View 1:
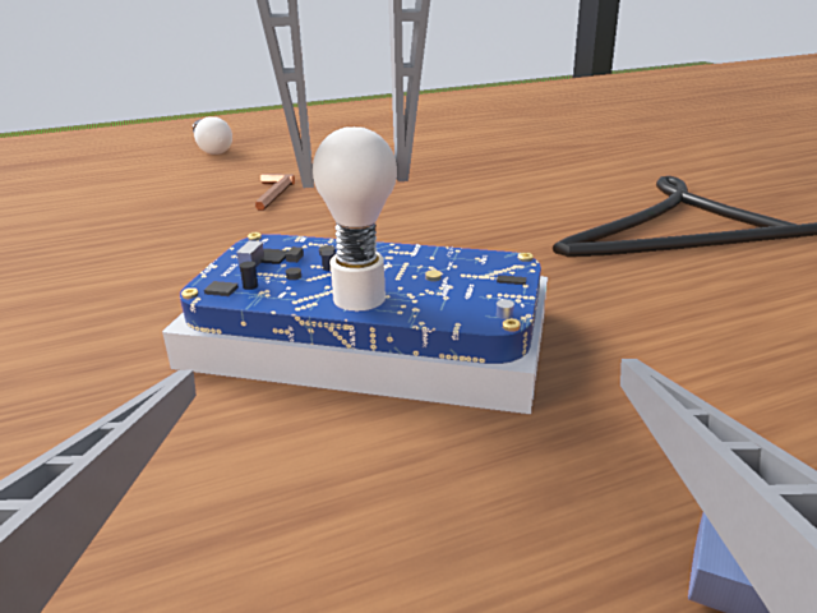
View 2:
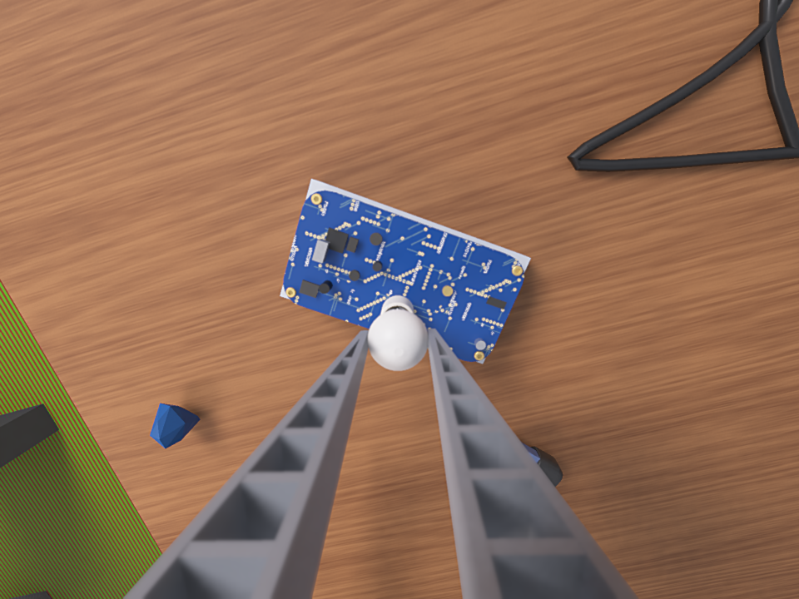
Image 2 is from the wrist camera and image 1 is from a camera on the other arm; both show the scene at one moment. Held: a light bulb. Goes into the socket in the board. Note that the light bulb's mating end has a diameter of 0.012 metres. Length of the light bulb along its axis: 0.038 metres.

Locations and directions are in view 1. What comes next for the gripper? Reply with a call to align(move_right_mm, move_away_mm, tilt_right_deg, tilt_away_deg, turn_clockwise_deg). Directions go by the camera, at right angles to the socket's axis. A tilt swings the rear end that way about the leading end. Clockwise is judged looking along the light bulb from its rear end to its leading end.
align(0.1, -0.4, -2, 0, 0)
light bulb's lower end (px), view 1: (356, 257)
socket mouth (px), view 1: (357, 259)
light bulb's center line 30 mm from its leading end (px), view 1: (354, 157)
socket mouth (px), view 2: (397, 319)
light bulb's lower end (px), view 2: (397, 318)
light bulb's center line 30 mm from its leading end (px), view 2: (398, 343)
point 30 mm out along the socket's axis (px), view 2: (395, 344)
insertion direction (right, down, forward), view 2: [0.02, -0.26, 0.97]
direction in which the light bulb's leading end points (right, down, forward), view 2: [-0.02, -0.26, 0.97]
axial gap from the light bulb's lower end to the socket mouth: 0.0004 m
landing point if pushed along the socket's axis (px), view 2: (397, 318)
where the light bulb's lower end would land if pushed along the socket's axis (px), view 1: (356, 258)
